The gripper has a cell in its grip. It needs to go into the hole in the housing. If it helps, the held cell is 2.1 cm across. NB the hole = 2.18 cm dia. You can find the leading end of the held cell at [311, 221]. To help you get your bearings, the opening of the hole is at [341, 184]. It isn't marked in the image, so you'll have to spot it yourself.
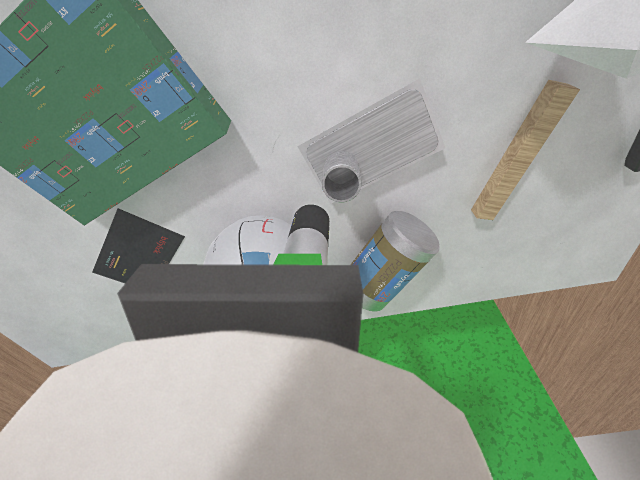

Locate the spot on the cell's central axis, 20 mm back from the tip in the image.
[308, 237]

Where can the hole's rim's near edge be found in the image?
[343, 167]

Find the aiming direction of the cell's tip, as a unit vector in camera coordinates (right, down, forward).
[0.05, -0.48, 0.87]

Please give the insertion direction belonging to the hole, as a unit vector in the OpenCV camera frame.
[0.05, -0.48, 0.87]

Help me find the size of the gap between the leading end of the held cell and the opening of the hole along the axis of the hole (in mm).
29.1

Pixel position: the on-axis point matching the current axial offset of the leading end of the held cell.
[341, 201]

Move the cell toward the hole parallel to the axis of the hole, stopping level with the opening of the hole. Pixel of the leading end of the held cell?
[314, 201]

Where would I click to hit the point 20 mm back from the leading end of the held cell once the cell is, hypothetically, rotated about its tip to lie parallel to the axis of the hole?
[308, 237]

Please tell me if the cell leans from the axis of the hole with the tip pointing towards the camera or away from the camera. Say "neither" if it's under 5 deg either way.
neither

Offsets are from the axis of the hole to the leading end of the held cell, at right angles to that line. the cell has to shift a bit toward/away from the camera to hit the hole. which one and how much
toward, 13.4 mm

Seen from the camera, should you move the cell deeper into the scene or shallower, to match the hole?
Shallower

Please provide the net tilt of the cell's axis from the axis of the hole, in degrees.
0.0
